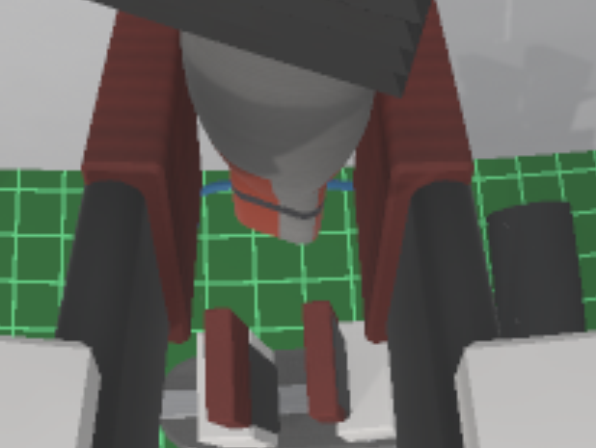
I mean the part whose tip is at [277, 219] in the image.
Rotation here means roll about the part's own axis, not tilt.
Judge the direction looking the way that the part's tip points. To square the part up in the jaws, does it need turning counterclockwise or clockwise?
Counterclockwise
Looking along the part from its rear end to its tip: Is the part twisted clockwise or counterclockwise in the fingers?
Clockwise
